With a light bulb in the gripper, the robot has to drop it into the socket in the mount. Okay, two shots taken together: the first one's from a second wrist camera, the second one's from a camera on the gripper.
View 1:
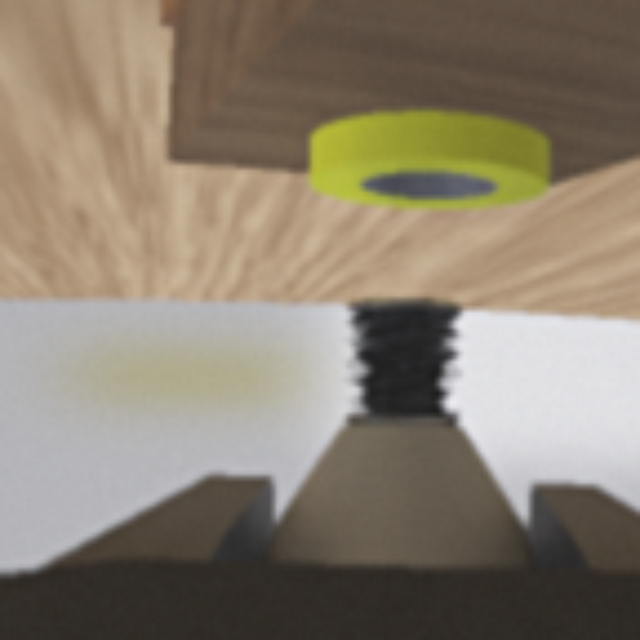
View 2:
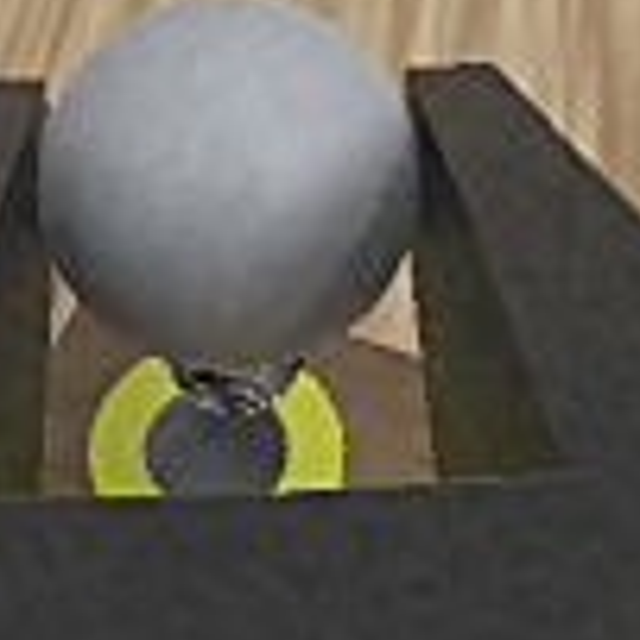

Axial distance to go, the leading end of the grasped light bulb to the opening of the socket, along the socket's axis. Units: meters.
0.0111 m

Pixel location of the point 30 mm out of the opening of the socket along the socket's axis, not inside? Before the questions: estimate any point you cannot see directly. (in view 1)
(422, 497)

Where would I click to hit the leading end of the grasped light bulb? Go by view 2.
(236, 357)

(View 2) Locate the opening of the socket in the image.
(216, 448)

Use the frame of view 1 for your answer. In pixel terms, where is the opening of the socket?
(429, 186)

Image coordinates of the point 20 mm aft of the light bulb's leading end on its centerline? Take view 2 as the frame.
(231, 239)

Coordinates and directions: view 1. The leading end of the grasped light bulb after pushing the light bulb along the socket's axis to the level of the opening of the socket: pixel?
(407, 194)

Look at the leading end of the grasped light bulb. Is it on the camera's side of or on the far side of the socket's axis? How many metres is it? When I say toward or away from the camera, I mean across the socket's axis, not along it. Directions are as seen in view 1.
0.0039 m to the far side

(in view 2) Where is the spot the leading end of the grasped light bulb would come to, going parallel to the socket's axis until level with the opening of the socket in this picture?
(237, 410)

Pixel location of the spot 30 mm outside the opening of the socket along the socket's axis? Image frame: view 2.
(205, 291)

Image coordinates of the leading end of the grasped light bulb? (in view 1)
(405, 303)

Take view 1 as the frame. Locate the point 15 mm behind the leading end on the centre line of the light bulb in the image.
(402, 454)

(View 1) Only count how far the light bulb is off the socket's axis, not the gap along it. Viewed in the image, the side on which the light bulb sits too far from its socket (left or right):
Left

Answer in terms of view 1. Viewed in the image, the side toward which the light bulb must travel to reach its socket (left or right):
Right

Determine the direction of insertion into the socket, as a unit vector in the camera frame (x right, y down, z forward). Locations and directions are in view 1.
[0.02, -1.00, -0.10]

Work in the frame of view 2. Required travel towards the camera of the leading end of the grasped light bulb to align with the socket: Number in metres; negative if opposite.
0.0039

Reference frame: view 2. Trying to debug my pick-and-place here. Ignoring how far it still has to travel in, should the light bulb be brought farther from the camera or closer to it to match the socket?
Closer
